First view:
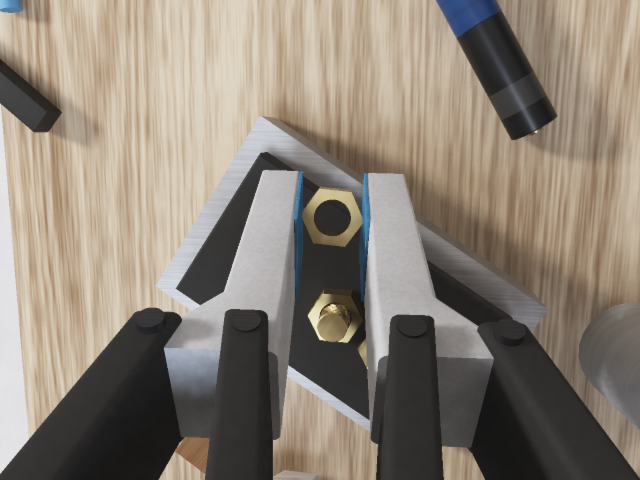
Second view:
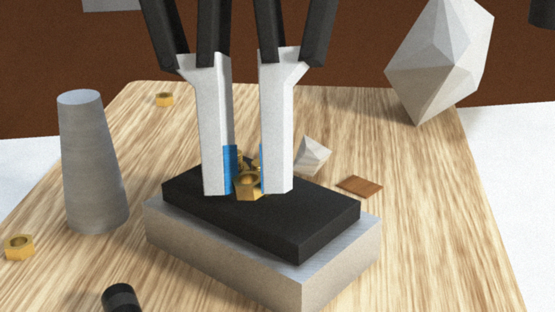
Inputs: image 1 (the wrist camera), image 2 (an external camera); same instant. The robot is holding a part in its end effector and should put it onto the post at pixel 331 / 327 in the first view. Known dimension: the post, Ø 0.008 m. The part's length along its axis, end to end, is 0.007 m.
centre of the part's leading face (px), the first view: (332, 214)
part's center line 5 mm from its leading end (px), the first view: (332, 216)
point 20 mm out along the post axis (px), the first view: (322, 356)
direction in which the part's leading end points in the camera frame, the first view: [0.02, -0.16, 0.99]
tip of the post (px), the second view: (259, 162)
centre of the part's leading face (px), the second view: (250, 192)
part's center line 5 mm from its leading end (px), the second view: (248, 182)
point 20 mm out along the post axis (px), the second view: (258, 122)
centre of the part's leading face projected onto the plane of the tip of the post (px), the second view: (250, 194)
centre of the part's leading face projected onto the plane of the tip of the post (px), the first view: (332, 213)

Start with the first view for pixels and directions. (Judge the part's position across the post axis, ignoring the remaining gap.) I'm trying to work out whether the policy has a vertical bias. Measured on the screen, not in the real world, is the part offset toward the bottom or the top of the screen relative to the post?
Top

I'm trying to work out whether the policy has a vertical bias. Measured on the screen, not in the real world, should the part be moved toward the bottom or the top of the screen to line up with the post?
Bottom

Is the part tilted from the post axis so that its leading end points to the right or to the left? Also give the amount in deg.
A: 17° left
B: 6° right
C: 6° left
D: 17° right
C
